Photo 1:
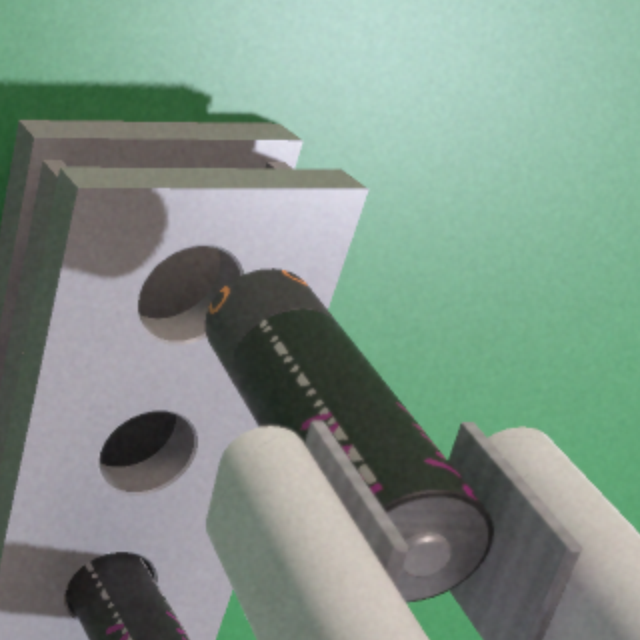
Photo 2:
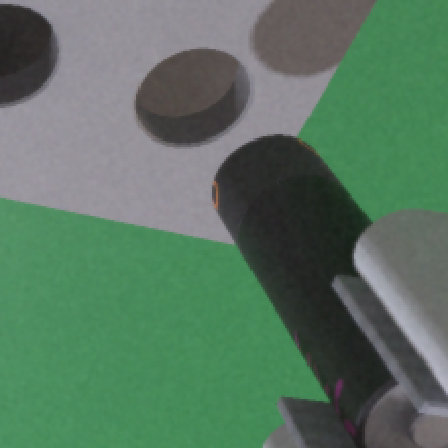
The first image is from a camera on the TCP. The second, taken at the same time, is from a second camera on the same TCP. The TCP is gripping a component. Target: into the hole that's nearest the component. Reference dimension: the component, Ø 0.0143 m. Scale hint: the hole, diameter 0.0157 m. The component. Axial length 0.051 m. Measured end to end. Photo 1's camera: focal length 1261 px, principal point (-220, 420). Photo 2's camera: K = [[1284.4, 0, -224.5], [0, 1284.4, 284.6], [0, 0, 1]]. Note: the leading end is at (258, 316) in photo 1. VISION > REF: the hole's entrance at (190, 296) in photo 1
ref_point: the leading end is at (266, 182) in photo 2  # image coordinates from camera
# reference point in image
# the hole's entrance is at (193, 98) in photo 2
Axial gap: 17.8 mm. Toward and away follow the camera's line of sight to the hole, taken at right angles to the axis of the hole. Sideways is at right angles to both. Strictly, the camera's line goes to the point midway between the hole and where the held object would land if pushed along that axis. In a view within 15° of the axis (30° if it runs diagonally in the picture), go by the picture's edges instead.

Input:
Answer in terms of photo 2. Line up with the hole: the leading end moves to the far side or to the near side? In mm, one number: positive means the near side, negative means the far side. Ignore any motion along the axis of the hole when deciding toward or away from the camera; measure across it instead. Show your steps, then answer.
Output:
Photo 2: leading end at (266, 182), hole at (193, 98)
Photo 1: leading end at (258, 316), hole at (190, 296)
Let g be the gap along the axis, d the offset away from photo 2's camera, and s the offset to the right in photo 2
s ≈ 4.6 mm
In photo 2 it looks 13.7 mm out along the axis: 0.58 g + 0.82 d - 0.02 s = 13.7
In photo 1 it looks 4.7 mm across the axis (right is positive): 0.99 d + 0.1 s = 4.7
Solving: g = 17.7 mm, d = 4.3 mm
Final answer: 4.3
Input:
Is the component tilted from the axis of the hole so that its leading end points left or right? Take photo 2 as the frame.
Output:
left
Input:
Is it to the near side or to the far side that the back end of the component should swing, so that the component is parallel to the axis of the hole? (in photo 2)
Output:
far side
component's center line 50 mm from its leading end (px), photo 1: (420, 550)
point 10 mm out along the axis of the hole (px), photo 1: (220, 329)
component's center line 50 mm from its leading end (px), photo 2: (431, 422)
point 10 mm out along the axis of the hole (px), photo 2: (208, 138)
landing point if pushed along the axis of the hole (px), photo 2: (234, 108)
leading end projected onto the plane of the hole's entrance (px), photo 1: (202, 257)
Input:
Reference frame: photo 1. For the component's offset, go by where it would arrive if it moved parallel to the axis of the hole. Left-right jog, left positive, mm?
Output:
4.8 mm
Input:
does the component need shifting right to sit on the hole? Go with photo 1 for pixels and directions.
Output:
no
